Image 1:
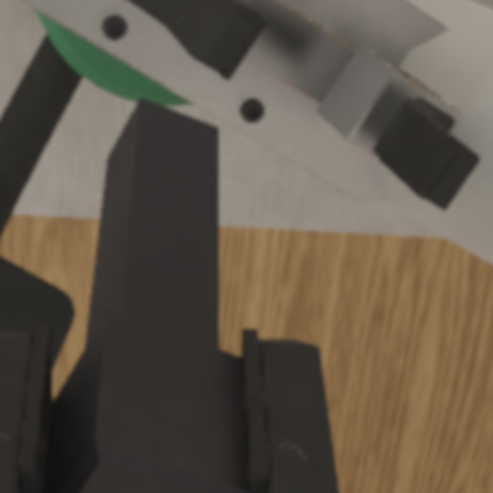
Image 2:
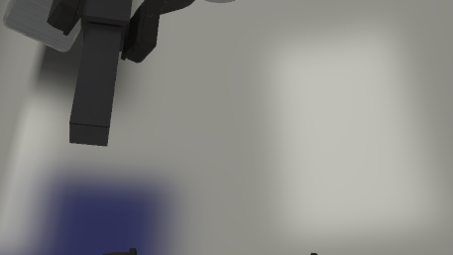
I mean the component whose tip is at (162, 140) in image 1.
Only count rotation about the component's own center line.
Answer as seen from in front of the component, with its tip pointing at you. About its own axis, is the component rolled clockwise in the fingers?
No
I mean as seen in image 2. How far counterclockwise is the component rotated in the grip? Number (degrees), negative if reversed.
22.8
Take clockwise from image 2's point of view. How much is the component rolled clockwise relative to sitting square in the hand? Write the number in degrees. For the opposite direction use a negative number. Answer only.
-22.8
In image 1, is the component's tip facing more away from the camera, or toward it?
Away
